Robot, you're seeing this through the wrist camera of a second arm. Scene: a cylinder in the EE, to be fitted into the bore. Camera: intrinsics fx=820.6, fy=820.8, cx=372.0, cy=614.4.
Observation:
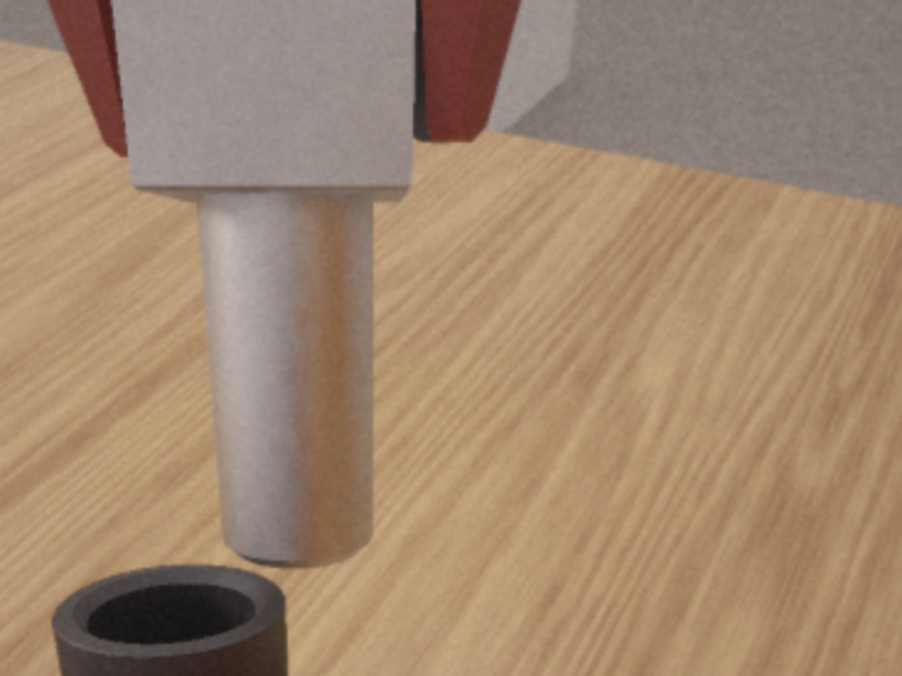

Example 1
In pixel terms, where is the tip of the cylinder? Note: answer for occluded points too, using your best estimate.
(299, 546)
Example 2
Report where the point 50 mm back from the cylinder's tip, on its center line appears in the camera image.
(285, 194)
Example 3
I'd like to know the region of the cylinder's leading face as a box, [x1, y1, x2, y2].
[236, 527, 360, 568]
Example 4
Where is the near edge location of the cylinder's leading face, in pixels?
(305, 568)
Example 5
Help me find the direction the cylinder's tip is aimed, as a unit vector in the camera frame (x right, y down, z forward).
[0.00, 0.91, 0.41]
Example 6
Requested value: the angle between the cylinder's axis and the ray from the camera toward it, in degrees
71°
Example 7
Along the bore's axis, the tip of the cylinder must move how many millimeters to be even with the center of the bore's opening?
5.9 mm
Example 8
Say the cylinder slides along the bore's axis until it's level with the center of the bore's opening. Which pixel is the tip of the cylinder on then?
(300, 581)
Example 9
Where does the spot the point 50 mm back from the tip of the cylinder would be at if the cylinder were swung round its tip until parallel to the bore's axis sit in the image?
(285, 194)
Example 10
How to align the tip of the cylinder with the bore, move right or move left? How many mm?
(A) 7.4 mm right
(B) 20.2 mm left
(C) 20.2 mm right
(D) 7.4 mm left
B
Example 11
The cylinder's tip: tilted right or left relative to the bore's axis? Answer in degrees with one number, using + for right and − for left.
0
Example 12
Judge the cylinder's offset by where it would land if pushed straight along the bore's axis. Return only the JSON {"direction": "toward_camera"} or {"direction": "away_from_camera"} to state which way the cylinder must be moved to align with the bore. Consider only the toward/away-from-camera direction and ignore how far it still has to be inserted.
{"direction": "toward_camera"}
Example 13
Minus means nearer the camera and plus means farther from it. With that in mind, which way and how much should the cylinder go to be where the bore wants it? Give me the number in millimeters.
-5.4 mm
